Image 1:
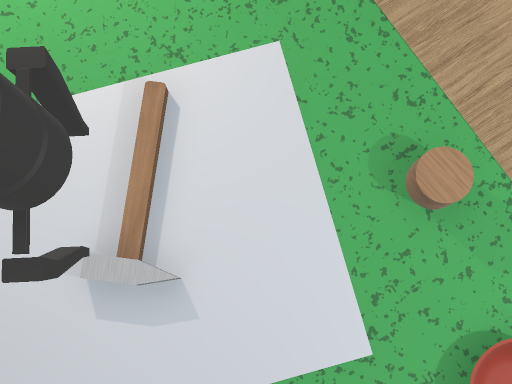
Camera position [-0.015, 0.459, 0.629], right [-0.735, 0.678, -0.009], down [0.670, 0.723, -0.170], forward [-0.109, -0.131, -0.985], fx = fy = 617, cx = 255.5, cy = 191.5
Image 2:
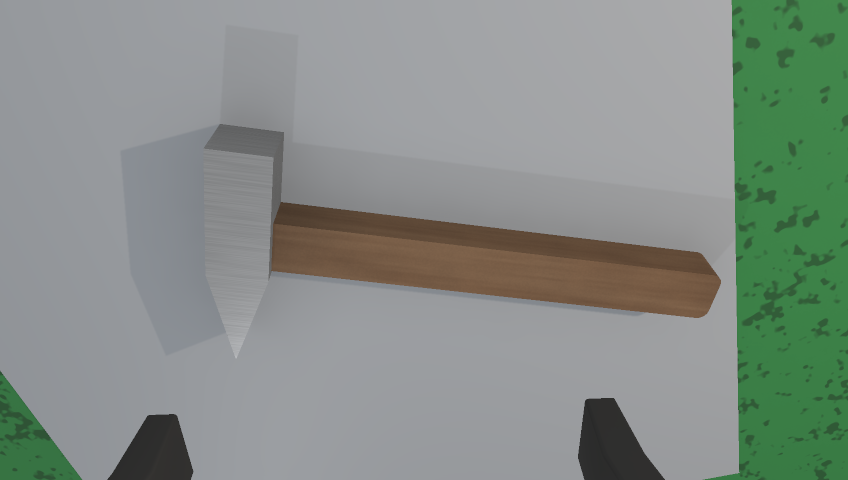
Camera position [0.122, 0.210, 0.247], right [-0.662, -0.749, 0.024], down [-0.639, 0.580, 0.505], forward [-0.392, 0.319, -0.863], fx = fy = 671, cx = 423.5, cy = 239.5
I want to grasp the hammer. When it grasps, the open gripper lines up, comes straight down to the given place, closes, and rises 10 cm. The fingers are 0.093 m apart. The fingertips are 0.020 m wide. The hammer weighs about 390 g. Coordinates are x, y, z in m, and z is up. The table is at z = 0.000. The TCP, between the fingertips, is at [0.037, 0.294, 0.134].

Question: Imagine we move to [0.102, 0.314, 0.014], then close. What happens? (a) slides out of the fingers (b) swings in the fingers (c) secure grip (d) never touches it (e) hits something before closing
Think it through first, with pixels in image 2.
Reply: Open fingertips: [98, 122] and [357, 113]
Their height above the table: 0.014 m
Way in: clear.
The fingers overlap it by 0.010 m from their tips.
They meet a corner or a slope.
That's too steep for friction to hold.
Answer: a
